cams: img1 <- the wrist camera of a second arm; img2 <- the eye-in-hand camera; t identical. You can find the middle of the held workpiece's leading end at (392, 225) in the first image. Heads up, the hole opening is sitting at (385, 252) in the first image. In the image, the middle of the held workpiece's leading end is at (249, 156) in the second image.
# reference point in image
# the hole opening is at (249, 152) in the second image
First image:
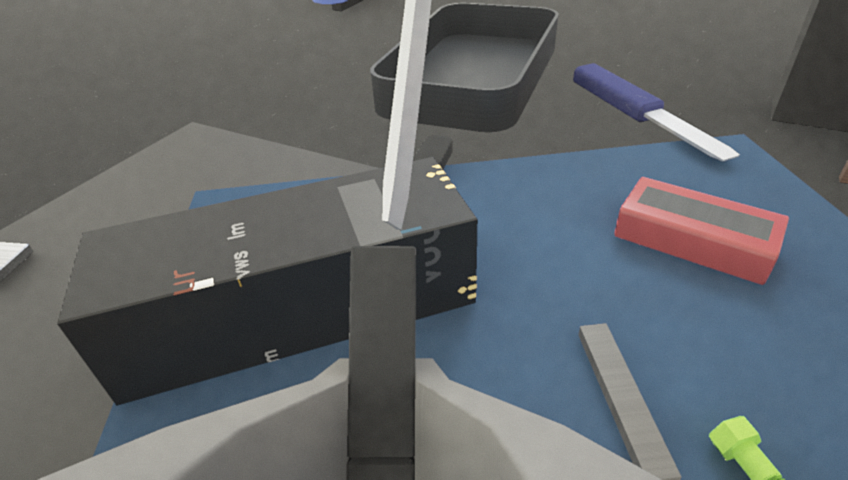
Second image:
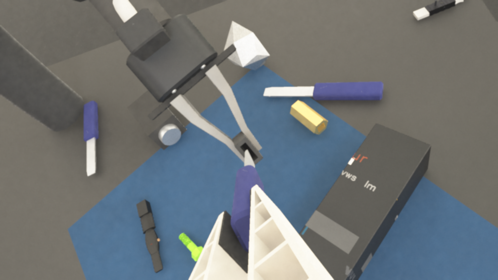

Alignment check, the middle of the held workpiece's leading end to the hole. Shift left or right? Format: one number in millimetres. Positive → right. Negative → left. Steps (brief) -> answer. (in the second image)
Tip at (249, 156), hole at (249, 152)
Gap along the axis ≈ 6.3 mm
Pushed straight in, it lands at (249, 154)
Its miss has a component of 0.1 px right
Scale that way ≈ 1.16 px/mm
Offset = 0.1 / 1.16 = 0.1 mm
Final answer: -0.1
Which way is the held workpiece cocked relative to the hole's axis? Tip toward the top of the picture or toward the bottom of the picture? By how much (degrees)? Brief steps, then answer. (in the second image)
Tip at (249, 156)
50 mm back along its center line: (250, 173)
If it were straight, that would be at (256, 168)
The difference has a component of 4.4 px toward the bottom of the picture
At about 1.4 px/mm, that's 4.4 / 1.4 = 3.1 mm
Its tail end leans asin(3.1 / 50) = 4° that way, so its tip points toward the top of the picture
Final answer: Up, 4°
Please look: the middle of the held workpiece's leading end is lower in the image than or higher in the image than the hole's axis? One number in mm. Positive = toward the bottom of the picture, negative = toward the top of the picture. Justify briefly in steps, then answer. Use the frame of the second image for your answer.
Tip at (249, 156), hole at (249, 152)
Gap along the axis ≈ 6.3 mm
Pushed straight in, it lands at (249, 154)
Its miss has a component of 2.6 px toward the bottom of the picture
Scale that way ≈ 1.15 px/mm
Offset = 2.6 / 1.15 = 2.3 mm
Final answer: 2.3
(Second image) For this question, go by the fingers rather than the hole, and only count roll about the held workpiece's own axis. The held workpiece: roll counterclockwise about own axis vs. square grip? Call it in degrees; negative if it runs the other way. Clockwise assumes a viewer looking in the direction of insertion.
-15
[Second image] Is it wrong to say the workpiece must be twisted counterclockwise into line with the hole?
No
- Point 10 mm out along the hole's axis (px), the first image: (386, 207)
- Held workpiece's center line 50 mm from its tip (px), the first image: (417, 17)
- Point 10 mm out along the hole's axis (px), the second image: (250, 154)
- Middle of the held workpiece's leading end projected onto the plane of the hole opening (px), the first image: (392, 253)
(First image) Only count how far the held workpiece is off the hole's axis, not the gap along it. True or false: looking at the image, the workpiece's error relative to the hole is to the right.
True
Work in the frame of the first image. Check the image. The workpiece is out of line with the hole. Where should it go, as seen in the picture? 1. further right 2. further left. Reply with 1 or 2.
2
